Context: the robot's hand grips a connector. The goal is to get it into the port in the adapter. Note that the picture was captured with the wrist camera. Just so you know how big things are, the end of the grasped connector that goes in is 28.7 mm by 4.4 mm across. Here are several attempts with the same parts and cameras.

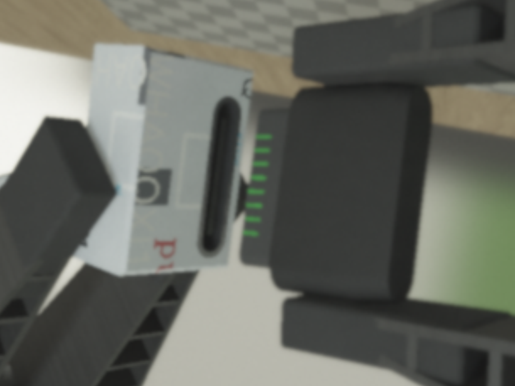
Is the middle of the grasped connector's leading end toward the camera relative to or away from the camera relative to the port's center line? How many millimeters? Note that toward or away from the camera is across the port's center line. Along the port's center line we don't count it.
toward, 2 mm
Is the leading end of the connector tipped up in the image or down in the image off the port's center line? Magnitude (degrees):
down, 7°
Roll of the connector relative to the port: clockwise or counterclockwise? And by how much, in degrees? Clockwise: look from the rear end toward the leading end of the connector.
clockwise, 9°
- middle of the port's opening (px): (219, 178)
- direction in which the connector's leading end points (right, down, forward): [-0.80, -0.05, 0.60]
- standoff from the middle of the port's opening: 12 mm

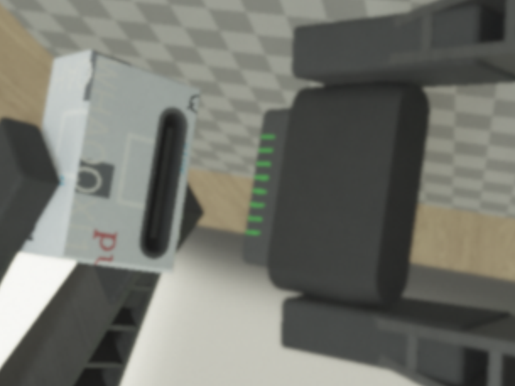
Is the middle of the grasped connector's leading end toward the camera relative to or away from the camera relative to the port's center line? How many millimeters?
away, 2 mm
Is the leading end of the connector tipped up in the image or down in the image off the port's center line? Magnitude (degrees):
up, 1°
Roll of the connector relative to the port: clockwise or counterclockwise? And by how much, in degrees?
0°
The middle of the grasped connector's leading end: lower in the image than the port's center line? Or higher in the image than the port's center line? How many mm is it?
lower, 1 mm
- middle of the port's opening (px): (164, 182)
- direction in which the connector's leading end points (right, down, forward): [-0.73, -0.05, 0.68]
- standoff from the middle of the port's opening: 27 mm

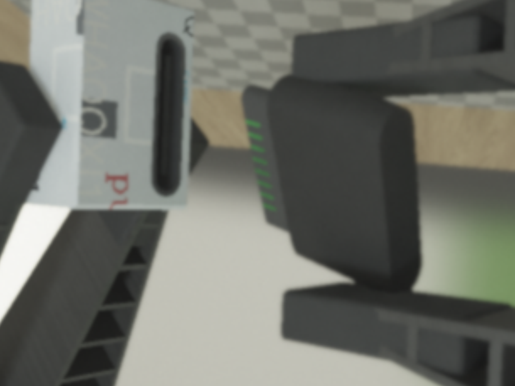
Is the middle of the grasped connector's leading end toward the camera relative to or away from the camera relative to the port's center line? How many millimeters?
away, 4 mm
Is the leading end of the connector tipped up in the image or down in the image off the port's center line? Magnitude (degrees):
up, 14°
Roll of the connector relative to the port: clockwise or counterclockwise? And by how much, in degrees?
counterclockwise, 31°
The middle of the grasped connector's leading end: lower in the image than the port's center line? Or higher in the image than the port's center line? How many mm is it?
lower, 8 mm
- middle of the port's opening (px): (168, 115)
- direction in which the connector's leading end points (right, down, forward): [-0.72, -0.29, 0.63]
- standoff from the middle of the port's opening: 20 mm

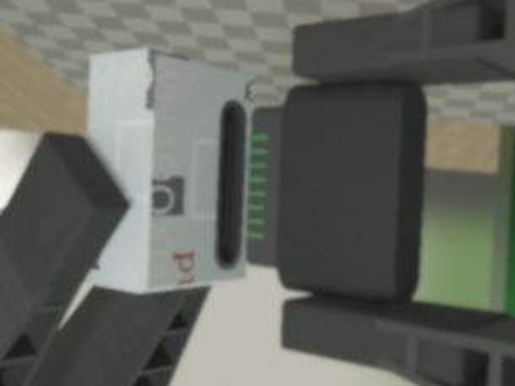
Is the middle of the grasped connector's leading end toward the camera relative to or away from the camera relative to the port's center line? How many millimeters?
0 mm
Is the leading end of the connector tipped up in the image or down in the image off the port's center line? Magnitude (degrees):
0°
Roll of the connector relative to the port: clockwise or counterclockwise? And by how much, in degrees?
0°
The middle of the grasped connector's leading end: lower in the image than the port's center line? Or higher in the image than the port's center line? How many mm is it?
0 mm
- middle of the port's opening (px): (230, 185)
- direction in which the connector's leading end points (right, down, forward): [-0.80, -0.05, 0.60]
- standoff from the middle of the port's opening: 6 mm

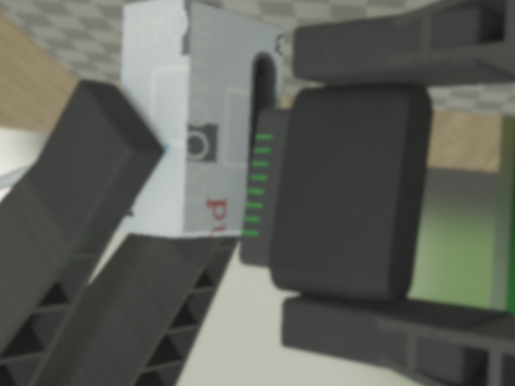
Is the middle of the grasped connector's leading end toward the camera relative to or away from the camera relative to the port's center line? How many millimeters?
toward, 5 mm
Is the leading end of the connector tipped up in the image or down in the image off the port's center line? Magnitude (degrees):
0°
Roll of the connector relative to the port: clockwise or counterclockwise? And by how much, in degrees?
clockwise, 9°
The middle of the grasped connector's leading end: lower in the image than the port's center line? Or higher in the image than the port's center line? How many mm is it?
lower, 9 mm
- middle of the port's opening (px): (261, 136)
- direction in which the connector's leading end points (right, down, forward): [-0.80, -0.05, 0.60]
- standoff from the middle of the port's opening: 3 mm

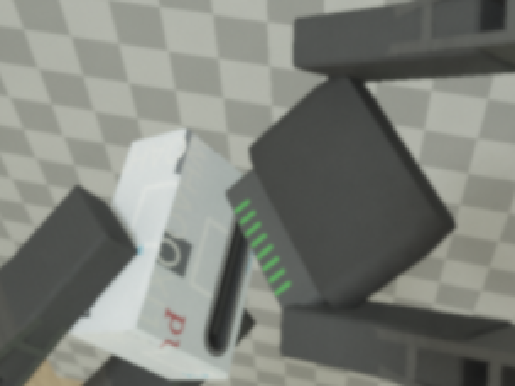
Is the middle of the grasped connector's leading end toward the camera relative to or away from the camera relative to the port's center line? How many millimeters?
toward, 7 mm
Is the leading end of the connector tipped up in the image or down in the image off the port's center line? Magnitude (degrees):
down, 29°
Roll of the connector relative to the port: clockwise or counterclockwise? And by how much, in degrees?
counterclockwise, 20°
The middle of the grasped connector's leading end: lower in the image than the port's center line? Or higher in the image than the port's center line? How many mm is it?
higher, 3 mm
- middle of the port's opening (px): (231, 276)
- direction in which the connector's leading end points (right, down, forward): [-0.72, 0.59, 0.37]
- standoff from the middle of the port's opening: 13 mm

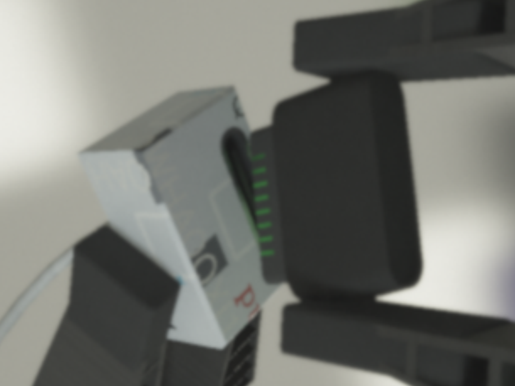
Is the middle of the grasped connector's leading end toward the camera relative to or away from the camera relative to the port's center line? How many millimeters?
toward, 2 mm
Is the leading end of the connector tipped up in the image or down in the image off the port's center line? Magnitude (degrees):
down, 9°
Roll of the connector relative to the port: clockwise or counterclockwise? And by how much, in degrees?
clockwise, 31°
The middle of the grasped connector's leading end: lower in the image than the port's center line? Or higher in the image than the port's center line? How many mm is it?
0 mm
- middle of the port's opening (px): (256, 204)
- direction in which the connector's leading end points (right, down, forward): [-0.67, 0.14, 0.73]
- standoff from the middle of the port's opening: 4 mm

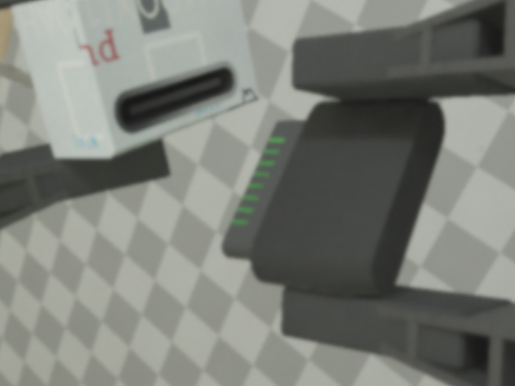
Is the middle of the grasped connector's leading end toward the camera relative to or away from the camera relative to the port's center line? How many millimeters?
away, 6 mm
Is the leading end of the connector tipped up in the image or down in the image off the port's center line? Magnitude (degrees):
0°
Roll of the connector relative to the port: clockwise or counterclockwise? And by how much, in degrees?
counterclockwise, 38°
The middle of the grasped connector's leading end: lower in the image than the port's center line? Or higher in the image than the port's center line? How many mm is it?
lower, 17 mm
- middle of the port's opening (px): (181, 94)
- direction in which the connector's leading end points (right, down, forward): [-0.80, -0.05, 0.60]
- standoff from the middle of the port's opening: 12 mm
